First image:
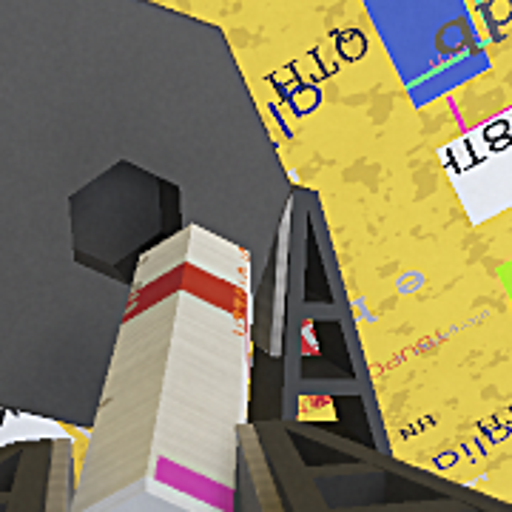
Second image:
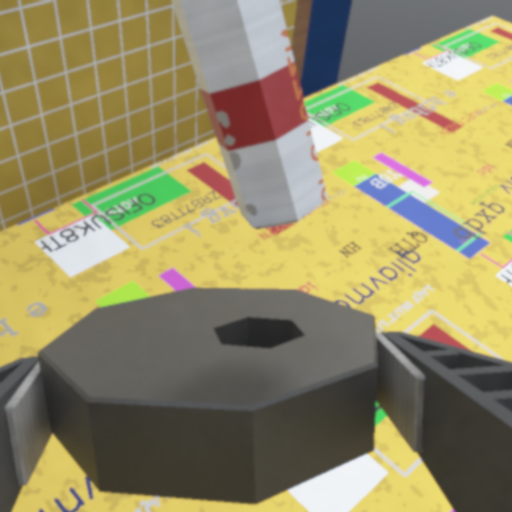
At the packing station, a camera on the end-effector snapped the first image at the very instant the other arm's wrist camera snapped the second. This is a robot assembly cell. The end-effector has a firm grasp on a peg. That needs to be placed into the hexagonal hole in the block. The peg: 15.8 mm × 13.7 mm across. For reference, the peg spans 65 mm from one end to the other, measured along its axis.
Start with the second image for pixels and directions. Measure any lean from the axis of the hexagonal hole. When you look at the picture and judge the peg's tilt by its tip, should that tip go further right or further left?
The tip should go further left.
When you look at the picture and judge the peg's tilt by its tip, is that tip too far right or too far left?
The tip is too far right.
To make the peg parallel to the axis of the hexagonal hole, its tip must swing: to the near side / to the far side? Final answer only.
near side
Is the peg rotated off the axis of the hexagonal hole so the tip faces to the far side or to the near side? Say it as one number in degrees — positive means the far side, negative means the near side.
12
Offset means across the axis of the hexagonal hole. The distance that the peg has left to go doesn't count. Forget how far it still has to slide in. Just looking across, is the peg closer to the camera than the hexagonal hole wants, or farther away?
closer
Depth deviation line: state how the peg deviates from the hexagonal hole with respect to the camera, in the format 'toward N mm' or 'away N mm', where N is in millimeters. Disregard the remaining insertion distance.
toward 2.5 mm
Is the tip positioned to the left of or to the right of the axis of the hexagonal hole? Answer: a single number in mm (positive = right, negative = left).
5.2
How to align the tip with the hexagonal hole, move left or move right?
left
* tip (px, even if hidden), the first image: [196, 280]
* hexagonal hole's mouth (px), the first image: [127, 223]
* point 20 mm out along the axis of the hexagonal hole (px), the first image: [156, 251]
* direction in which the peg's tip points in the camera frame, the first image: [0.05, -0.44, 0.90]
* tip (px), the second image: [284, 210]
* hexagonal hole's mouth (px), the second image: [258, 331]
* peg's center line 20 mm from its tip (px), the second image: [250, 93]
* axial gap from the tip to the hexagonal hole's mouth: 22.9 mm
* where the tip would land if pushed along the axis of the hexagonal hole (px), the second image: [286, 335]
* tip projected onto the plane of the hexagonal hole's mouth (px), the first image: [159, 246]
